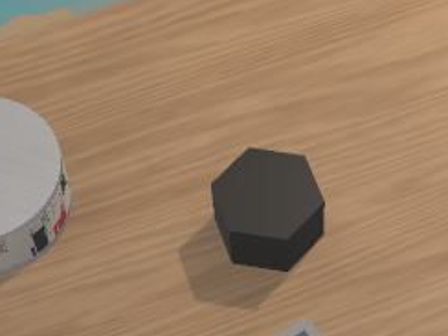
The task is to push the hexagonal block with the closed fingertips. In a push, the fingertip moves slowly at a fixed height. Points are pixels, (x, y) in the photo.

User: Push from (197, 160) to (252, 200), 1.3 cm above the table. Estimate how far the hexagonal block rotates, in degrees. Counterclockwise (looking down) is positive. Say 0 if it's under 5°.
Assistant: 0
